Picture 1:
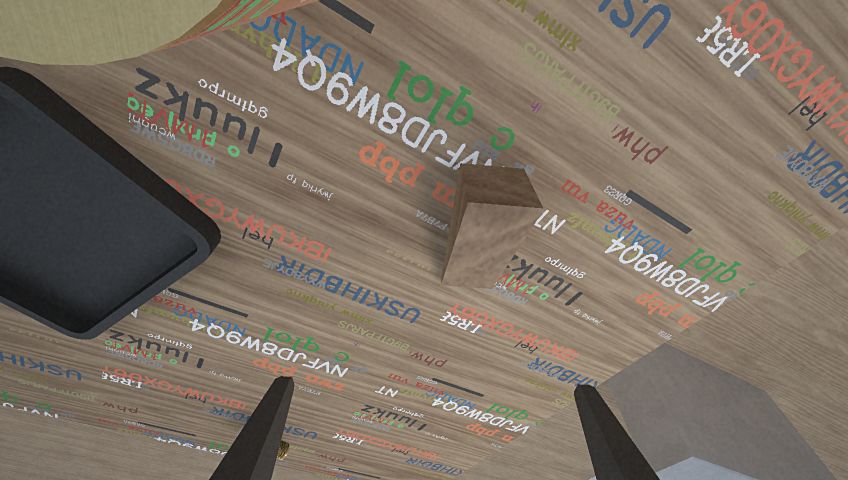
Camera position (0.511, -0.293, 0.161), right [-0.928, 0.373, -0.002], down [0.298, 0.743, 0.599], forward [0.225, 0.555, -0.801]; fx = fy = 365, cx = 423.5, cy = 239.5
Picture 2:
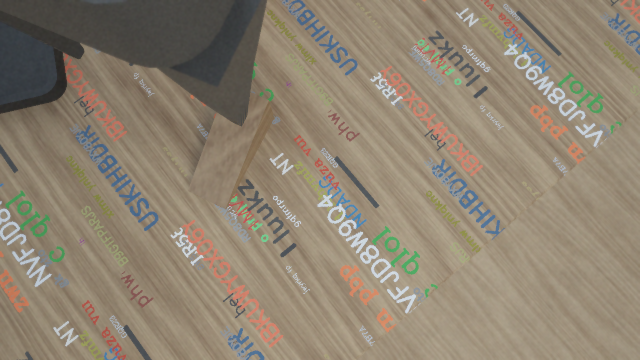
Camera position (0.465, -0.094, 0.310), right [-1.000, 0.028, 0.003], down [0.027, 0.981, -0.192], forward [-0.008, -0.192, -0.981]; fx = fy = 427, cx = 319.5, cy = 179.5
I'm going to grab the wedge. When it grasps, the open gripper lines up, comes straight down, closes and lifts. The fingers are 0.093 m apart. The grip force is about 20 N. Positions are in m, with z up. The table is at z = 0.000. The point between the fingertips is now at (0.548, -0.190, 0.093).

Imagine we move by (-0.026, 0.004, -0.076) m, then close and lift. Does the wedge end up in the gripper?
Yes

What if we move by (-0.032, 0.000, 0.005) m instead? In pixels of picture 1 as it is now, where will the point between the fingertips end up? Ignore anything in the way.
(537, 377)

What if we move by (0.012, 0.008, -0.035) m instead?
(414, 326)
